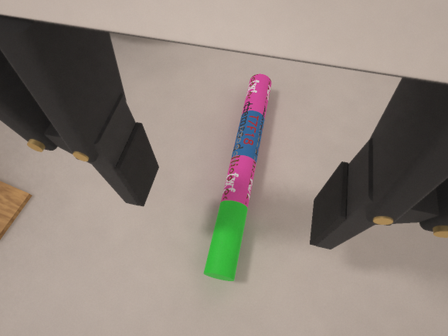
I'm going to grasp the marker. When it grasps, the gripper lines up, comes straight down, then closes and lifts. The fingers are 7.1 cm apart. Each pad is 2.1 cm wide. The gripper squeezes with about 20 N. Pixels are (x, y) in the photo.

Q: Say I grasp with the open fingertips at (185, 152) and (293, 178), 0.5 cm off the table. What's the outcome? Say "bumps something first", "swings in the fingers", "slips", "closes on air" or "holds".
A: holds
